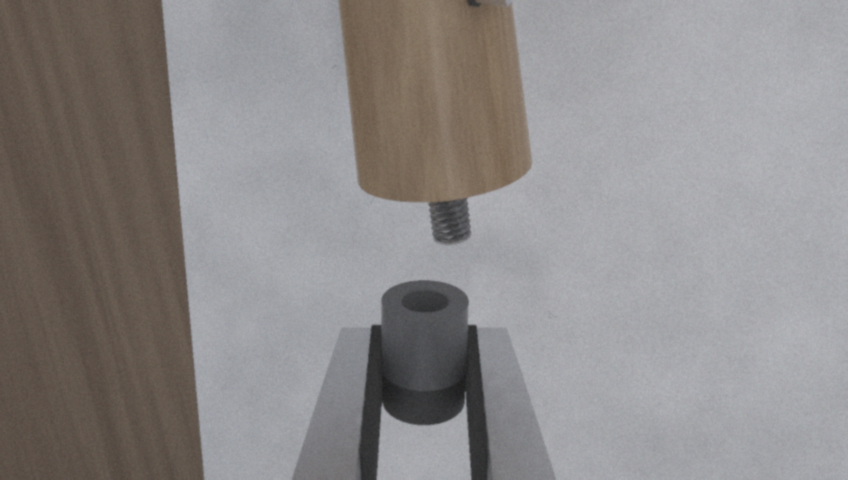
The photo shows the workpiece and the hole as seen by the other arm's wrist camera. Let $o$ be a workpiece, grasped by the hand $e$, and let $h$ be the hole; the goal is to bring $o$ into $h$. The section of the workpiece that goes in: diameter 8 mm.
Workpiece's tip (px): (452, 237)
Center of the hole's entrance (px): (425, 300)
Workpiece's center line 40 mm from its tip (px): (428, 36)
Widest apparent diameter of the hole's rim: 47 px
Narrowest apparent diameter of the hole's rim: 23 px
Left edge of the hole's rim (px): (401, 299)
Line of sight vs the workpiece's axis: 66°
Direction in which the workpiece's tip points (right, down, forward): [0.12, 0.91, 0.41]
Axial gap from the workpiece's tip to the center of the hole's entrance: 11.3 mm
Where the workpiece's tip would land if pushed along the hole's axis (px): (450, 287)
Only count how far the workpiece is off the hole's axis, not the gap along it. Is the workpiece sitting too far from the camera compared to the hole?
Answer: Yes
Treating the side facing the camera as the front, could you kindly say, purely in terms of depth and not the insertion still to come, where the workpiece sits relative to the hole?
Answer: Behind it
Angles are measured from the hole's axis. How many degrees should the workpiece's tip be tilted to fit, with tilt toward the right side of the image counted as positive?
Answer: -8°
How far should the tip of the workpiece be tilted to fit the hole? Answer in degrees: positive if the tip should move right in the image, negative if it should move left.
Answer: -8°
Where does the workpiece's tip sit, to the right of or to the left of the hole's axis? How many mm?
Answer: Right, 5.1 mm
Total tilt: 8°
